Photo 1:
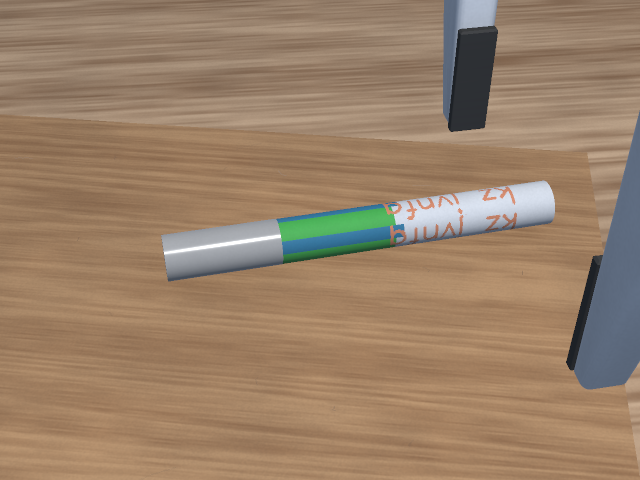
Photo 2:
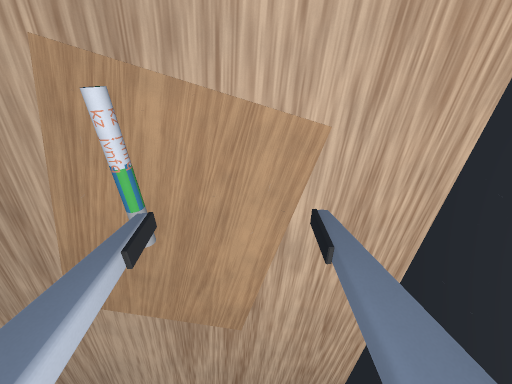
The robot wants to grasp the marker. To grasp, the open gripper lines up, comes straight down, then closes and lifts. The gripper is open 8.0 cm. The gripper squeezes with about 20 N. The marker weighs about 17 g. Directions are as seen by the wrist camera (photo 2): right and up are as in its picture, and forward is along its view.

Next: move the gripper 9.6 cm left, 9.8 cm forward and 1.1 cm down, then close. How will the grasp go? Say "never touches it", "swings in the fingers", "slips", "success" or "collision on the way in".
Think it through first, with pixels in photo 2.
Open fingertips: (99, 218) and (184, 216)
Their height above the table: 0.5 cm
Way in: clear.
The fingers overlap it by 1.1 cm from their tips.
Width at the pads: 1.6 cm
Once gripped, the pads press on it head-on.
Weight: about 17 g
Center of mass: (125, 178), 4.2 cm horizontally from the middle of where it's gripped
The pads can hold that.
Answer: success

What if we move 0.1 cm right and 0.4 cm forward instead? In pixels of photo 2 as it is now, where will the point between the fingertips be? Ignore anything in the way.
(235, 216)

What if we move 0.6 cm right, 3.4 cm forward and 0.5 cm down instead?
(248, 219)

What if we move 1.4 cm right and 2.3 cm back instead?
(261, 223)

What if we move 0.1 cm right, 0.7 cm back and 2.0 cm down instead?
(233, 260)
